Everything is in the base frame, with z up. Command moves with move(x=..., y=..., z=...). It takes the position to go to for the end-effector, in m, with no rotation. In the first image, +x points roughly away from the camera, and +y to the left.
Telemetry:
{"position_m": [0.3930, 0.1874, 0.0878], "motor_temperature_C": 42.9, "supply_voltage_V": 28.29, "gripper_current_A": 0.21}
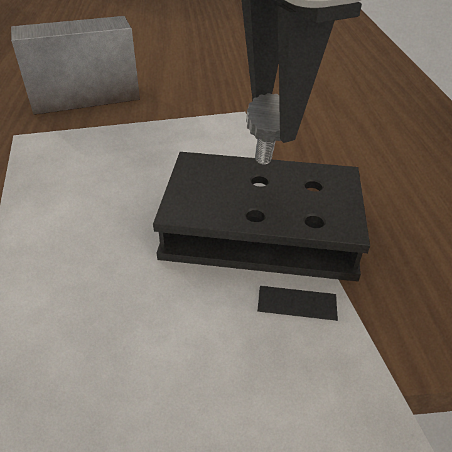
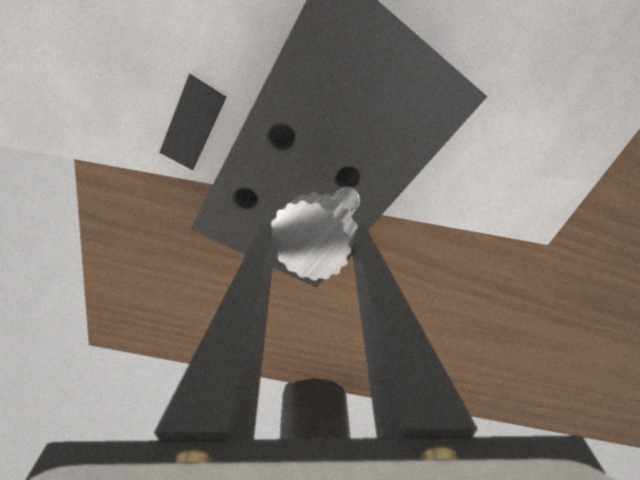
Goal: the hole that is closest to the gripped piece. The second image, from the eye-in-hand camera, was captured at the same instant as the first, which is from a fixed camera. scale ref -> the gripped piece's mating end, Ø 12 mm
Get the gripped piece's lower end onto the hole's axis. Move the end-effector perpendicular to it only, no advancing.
move(x=0.3951, y=0.1885, z=0.0878)
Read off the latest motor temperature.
42.9 C
